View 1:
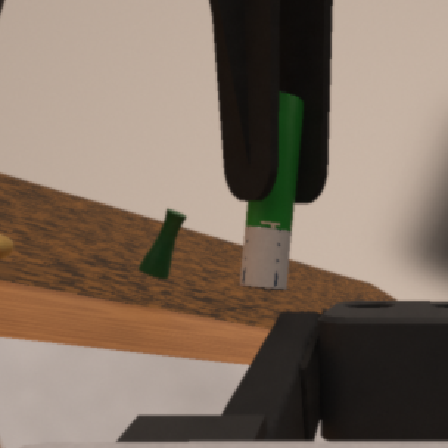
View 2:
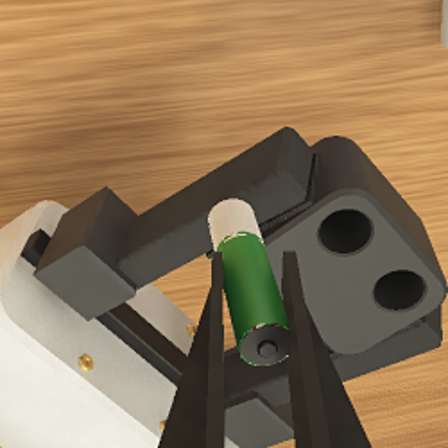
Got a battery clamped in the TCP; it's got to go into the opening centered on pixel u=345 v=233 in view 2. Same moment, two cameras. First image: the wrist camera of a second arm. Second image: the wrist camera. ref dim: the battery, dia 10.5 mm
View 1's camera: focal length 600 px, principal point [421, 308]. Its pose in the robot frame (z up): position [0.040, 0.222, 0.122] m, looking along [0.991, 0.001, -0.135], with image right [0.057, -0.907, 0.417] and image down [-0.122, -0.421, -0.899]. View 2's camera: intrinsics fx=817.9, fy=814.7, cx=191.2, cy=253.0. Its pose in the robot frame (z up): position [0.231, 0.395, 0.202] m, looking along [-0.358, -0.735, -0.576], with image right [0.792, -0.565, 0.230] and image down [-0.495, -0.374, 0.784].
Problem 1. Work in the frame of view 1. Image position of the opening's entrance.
[369, 304]
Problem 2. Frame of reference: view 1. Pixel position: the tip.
[263, 288]
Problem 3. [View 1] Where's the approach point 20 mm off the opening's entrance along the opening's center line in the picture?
[368, 226]
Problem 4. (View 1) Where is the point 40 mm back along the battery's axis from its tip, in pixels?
[279, 115]
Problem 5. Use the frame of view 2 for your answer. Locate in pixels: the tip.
[230, 218]
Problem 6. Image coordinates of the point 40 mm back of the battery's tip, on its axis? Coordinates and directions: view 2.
[262, 332]
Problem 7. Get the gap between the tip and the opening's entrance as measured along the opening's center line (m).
0.0056 m
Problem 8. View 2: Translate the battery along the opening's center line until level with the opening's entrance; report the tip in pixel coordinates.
[230, 205]
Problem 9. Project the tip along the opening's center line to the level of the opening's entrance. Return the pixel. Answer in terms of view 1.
[263, 312]
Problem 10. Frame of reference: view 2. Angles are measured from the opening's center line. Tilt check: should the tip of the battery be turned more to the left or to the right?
right
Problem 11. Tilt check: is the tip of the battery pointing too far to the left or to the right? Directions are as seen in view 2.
left
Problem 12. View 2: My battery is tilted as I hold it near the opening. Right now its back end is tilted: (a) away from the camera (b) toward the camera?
a
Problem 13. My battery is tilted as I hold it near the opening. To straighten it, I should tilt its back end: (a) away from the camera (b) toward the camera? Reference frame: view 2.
b
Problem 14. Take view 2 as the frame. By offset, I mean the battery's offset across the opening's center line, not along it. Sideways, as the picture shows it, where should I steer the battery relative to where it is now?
Further right
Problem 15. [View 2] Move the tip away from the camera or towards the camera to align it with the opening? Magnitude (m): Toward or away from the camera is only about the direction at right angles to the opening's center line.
Away, 0.0120 m
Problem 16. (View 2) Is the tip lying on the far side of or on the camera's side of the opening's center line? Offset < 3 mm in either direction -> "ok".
Camera's side
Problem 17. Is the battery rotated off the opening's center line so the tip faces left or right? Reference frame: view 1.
Left
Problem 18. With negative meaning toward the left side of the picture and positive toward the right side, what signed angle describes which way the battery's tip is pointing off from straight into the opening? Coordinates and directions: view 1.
-6°
